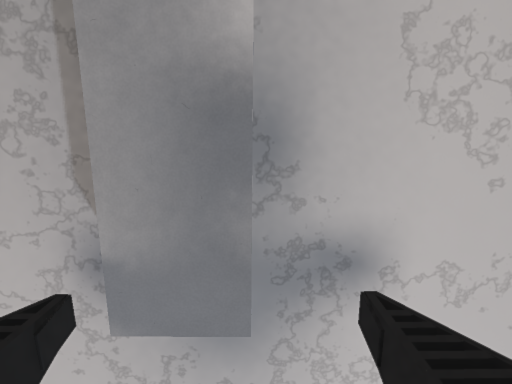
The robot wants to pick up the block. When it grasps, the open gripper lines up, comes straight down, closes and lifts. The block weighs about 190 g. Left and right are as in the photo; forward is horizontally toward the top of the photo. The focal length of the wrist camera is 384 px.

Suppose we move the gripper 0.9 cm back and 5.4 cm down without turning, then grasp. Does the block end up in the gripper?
No

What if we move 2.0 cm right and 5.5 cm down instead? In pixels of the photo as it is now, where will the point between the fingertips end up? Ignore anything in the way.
(280, 229)

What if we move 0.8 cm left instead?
(184, 308)
